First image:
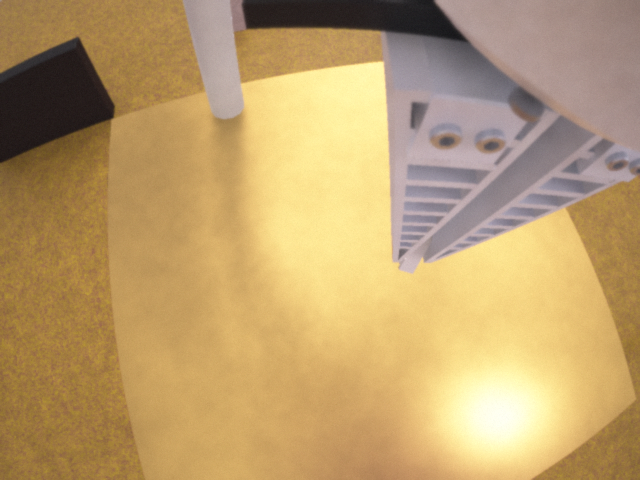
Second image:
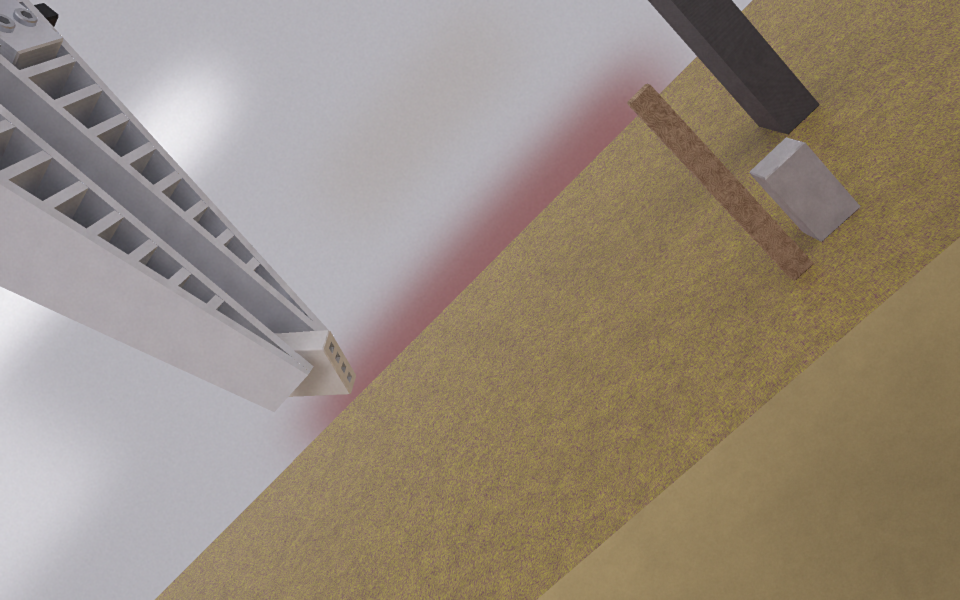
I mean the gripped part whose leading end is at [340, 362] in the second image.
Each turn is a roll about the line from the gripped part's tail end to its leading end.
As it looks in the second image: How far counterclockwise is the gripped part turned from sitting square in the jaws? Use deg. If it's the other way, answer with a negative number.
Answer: 18
